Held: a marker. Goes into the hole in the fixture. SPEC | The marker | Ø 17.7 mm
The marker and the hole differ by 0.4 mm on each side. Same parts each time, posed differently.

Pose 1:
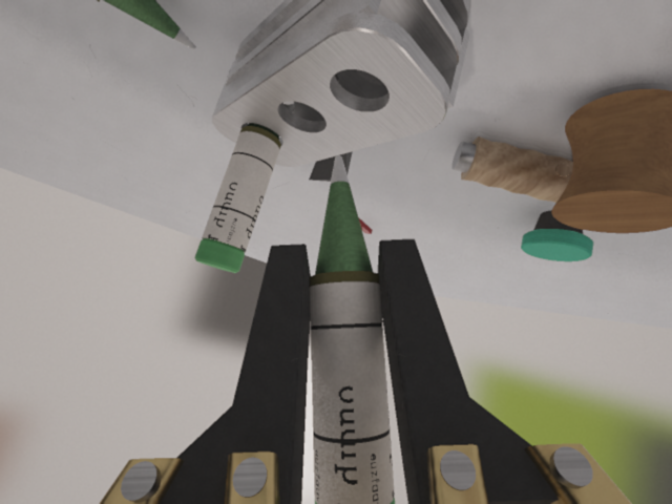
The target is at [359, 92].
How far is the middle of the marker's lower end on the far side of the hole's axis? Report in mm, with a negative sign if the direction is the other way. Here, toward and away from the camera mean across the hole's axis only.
-4
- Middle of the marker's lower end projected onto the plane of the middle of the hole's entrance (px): [360, 84]
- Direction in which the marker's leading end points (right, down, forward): [-0.04, -0.97, 0.23]
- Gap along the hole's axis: 24 mm

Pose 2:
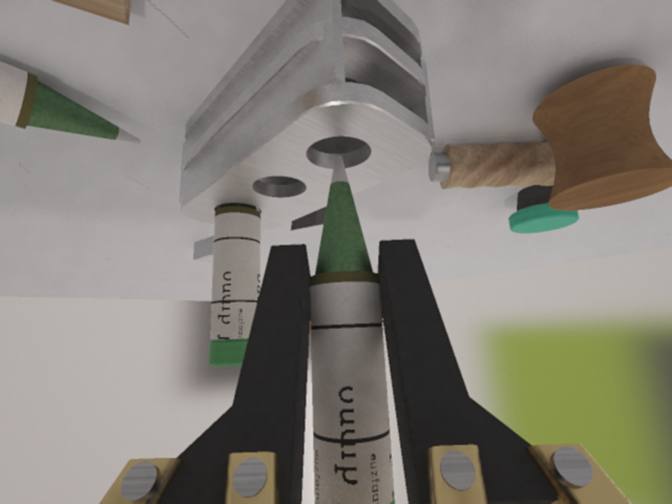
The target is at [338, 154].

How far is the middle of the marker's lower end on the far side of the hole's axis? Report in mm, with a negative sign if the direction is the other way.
-2
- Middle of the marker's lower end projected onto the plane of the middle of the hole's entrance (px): [338, 151]
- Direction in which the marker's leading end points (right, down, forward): [-0.04, -0.97, 0.23]
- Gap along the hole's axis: 2 mm

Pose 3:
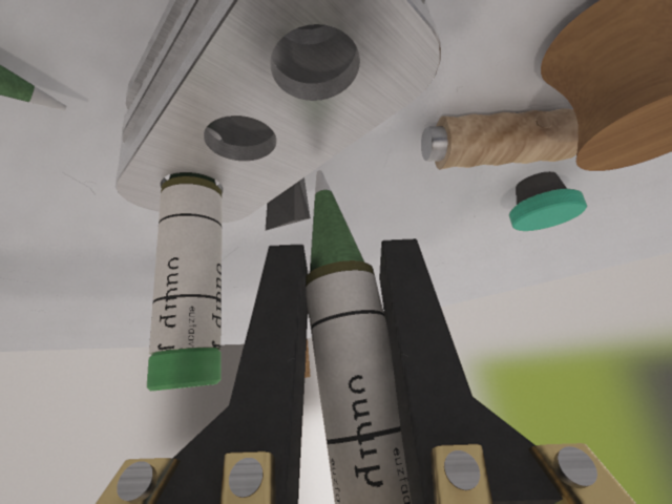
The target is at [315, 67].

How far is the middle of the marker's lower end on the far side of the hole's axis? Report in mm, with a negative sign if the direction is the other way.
34
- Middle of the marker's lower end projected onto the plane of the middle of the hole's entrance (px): [318, 161]
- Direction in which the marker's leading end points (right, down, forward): [-0.17, -0.88, 0.44]
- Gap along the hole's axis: 4 mm

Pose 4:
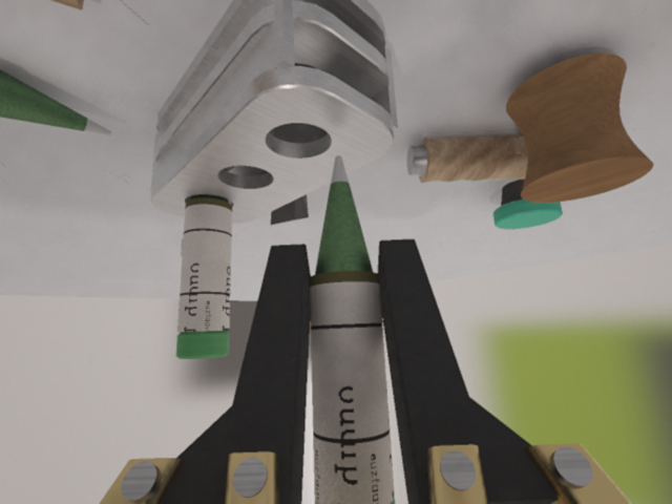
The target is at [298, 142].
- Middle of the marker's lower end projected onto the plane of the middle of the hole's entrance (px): [337, 141]
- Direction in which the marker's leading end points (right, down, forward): [-0.04, -0.97, 0.23]
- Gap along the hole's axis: 5 mm

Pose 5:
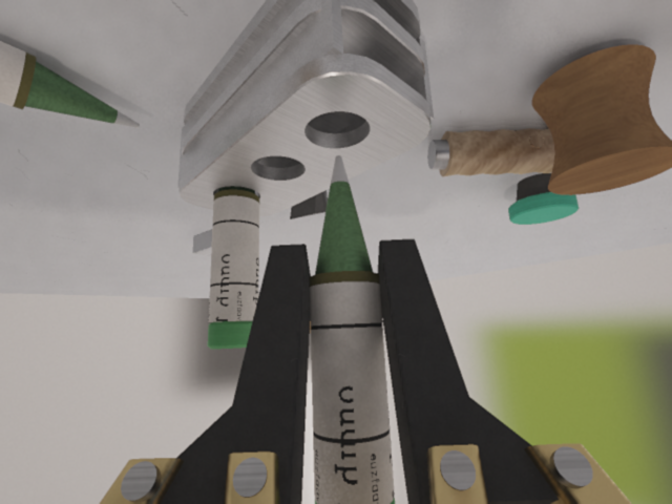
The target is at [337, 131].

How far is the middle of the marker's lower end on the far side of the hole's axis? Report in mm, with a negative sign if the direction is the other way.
0
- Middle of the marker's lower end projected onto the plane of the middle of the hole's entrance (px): [337, 131]
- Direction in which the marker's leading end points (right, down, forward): [-0.04, -0.97, 0.23]
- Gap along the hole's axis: 8 mm

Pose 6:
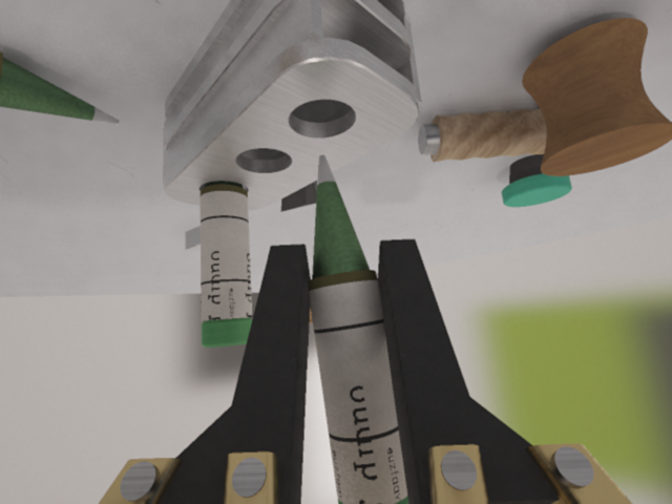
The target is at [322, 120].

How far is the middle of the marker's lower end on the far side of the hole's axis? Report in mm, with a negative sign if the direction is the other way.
2
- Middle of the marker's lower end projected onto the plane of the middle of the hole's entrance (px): [319, 125]
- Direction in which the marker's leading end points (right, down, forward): [-0.15, -0.97, 0.19]
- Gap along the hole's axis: 9 mm

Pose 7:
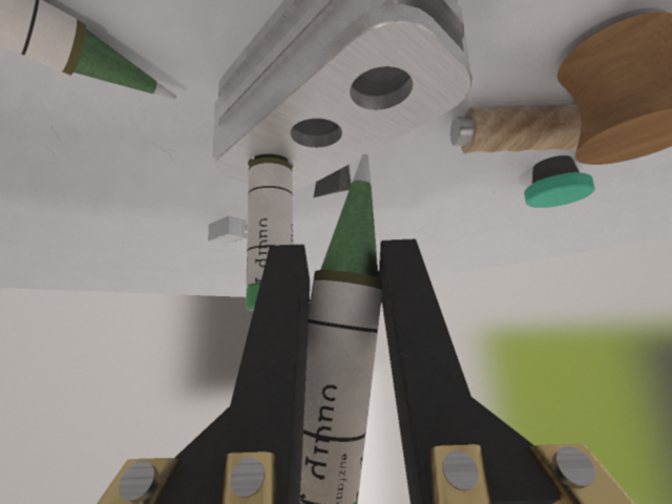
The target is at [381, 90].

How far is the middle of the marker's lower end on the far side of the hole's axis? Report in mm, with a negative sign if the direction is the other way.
-3
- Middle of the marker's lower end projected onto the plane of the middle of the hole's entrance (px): [360, 86]
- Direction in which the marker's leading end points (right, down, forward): [0.14, -0.97, 0.18]
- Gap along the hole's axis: 22 mm

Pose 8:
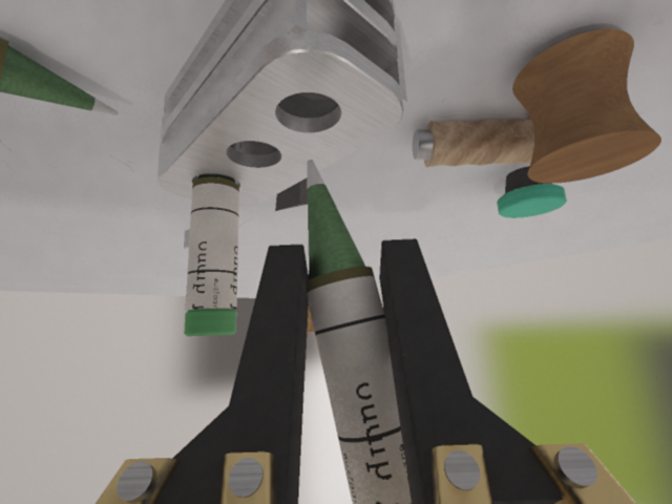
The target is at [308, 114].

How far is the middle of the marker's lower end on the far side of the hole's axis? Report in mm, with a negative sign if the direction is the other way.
2
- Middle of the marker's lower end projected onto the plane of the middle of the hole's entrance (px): [309, 119]
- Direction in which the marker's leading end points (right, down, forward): [-0.23, -0.94, 0.24]
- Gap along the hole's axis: 13 mm
